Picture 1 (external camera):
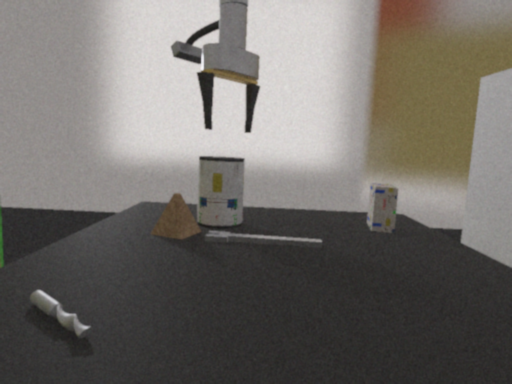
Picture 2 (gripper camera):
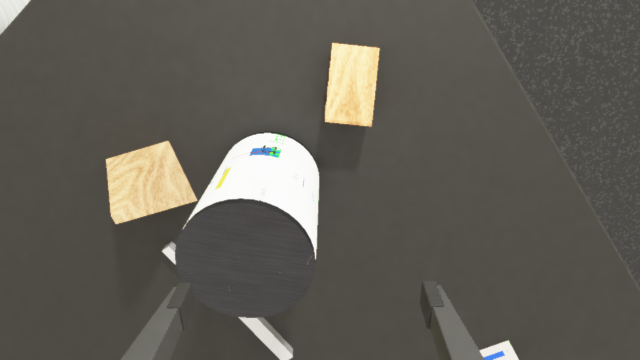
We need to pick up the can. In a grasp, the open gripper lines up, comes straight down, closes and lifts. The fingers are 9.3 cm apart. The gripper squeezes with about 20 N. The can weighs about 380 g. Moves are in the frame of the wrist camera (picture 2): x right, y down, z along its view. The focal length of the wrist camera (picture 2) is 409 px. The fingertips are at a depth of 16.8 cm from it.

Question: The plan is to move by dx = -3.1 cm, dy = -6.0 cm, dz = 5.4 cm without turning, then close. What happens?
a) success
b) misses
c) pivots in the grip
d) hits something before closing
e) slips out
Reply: b

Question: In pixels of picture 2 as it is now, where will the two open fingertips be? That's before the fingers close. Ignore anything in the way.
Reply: (167, 155) and (337, 153)

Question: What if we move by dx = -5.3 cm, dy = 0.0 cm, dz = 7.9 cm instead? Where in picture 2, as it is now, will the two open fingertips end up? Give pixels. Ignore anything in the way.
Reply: (146, 257) and (299, 256)

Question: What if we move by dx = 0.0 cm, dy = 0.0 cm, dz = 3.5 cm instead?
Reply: (215, 274) and (402, 272)
